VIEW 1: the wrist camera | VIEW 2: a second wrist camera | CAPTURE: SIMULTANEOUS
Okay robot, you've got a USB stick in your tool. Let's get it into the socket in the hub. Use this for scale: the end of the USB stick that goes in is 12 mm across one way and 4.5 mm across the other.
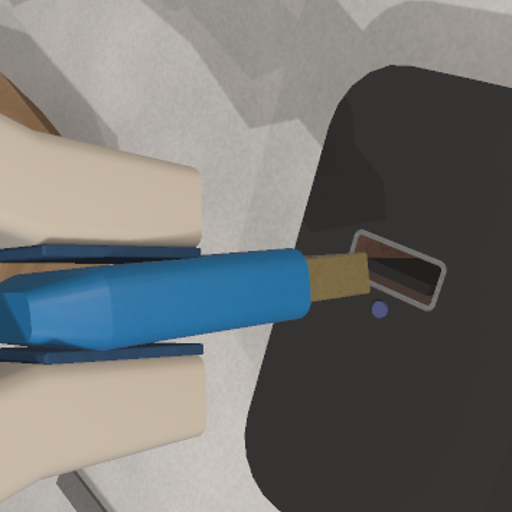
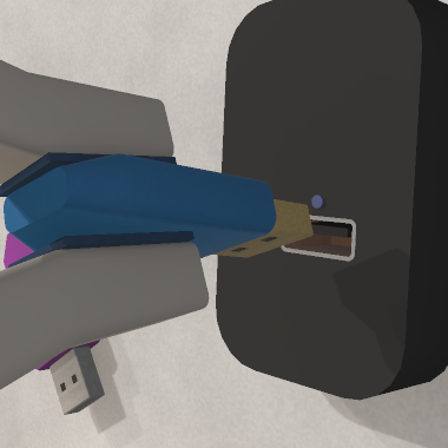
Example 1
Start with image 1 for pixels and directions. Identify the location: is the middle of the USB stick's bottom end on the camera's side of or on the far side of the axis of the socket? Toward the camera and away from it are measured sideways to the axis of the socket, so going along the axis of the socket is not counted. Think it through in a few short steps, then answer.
Image 1: tip at (329, 274), socket at (393, 268)
Image 2: tip at (276, 232), socket at (316, 236)
Let g be the gap along the axis, d the offset away from image 1's camera, and s the offset downward in image 1
s ≈ 0.7 mm
In image 1 it looks 7.0 mm out along the axis: 0.58 g + 0.81 d = 7.0
In image 2 it looks 5.5 mm out along the axis: 0.61 g - 0.78 d + 0.16 s = 5.5
Solving: g = 10.4 mm, d = 1.2 mm
Answer: Far side

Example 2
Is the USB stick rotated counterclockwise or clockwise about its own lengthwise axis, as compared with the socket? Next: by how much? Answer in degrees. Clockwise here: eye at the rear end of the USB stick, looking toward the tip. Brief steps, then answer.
Across its tip, its midline runs from (327, 254) to (330, 293)
Matched to the socket, that would run from (333, 255) to (325, 292)
So it's rolled about 22° counterclockwise
Answer: 22° counterclockwise

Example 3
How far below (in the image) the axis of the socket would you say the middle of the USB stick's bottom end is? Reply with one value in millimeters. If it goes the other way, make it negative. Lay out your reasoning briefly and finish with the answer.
Tip at (329, 274), socket at (393, 268)
Gap along the axis ≈ 10.3 mm
Pushed straight in, it lands at (384, 274)
Its miss has a component of 5.5 px down in the image
Scale that way ≈ 8.34 px/mm
Offset = 5.5 / 8.34 = 0.7 mm
Answer: 0.7

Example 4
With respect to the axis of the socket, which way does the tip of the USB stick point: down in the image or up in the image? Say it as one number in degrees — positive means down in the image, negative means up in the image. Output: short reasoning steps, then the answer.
Tip at (329, 274)
30 mm back along its center line: (111, 302)
If it were straight, that would be at (124, 273)
The difference has a component of 29.4 px down in the image
At about 10.36 px/mm, that's 29.4 / 10.36 = 2.8 mm
Its rear end leans asin(2.8 / 30) = 5° that way, so its tip points up in the image
Answer: -5

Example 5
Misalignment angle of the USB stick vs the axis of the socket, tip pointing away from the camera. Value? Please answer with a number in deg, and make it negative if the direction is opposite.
-4
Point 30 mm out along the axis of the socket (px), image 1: (212, 267)
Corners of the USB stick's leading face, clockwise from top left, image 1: (290, 257), (368, 251), (371, 293), (293, 294)
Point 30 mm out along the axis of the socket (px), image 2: (169, 244)
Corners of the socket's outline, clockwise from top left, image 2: (285, 216), (352, 223), (351, 257), (283, 247)
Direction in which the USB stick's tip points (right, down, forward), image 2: [0.76, 0.11, 0.64]
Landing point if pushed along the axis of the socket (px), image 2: (322, 229)
